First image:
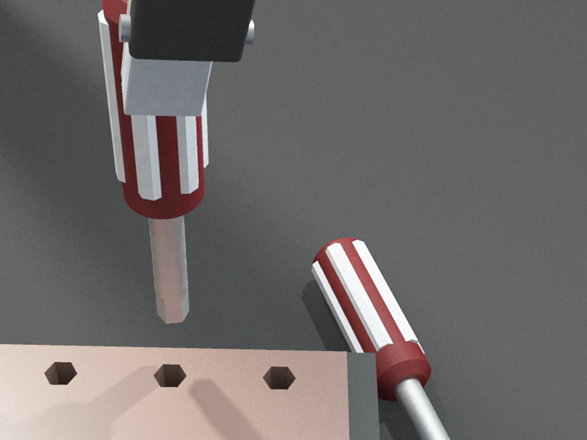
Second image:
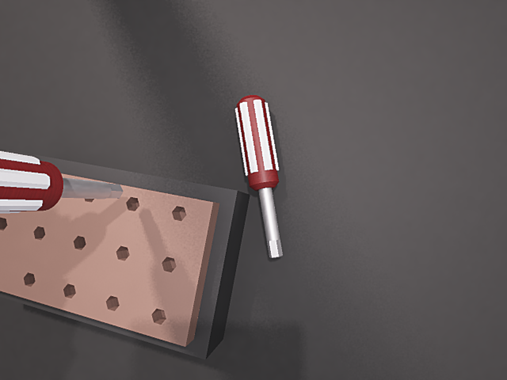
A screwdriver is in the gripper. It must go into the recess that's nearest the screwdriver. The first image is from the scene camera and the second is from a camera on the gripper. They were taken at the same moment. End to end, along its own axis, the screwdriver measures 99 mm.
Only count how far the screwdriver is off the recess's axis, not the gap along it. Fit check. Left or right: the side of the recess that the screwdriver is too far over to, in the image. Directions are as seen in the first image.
Right
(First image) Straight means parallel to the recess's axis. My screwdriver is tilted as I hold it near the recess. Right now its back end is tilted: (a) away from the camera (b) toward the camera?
b
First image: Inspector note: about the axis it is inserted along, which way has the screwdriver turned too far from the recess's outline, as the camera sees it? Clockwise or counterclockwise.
counterclockwise
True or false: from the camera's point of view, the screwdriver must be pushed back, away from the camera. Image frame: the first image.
False
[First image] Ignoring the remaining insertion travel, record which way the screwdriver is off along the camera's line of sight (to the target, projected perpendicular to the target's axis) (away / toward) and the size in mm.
Away, 5.6 mm
